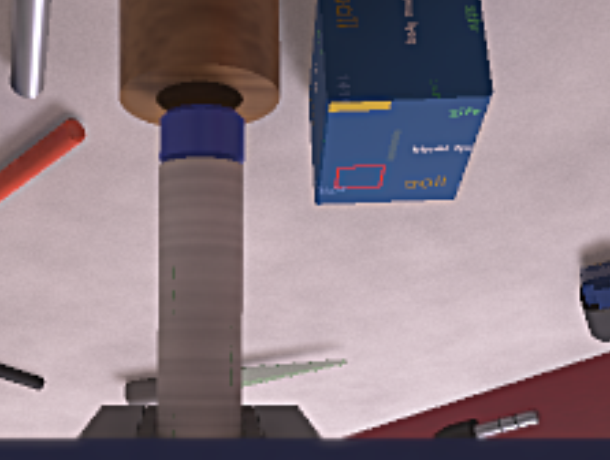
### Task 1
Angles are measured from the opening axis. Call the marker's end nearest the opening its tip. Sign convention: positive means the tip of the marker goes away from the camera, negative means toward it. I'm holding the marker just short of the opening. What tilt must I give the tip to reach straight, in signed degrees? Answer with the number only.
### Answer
7
